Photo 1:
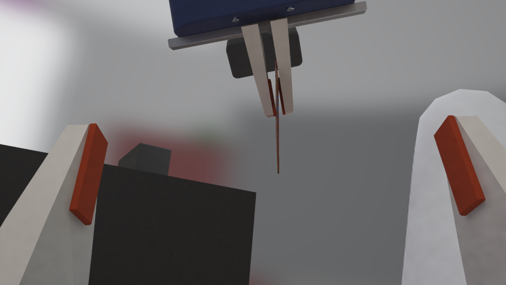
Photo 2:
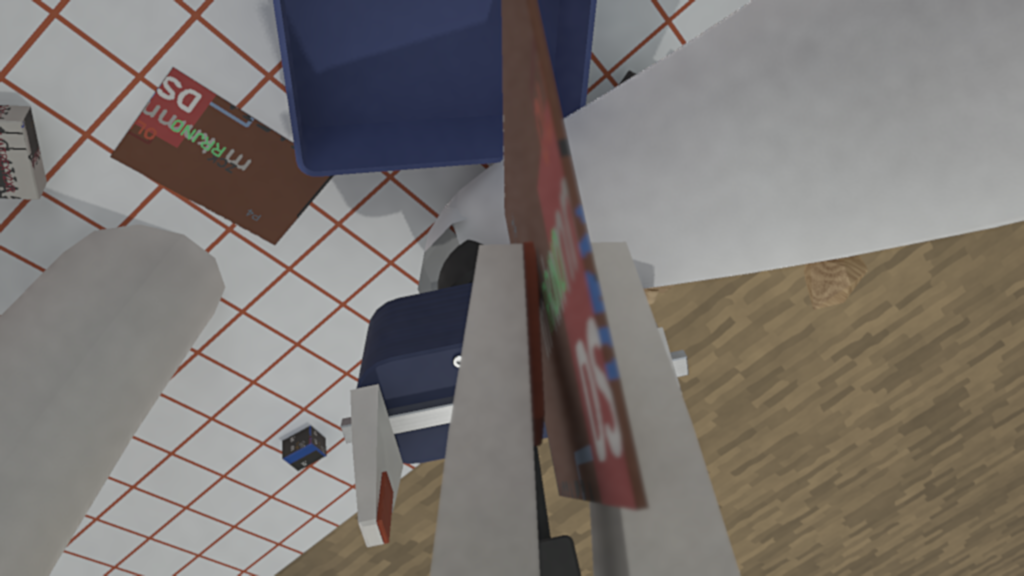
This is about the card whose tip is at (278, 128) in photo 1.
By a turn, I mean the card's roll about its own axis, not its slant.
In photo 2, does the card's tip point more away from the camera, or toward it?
Away
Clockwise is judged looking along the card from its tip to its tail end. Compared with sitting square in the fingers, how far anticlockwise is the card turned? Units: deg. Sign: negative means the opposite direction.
-9
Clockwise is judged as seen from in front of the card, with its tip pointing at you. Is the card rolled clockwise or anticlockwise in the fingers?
Clockwise
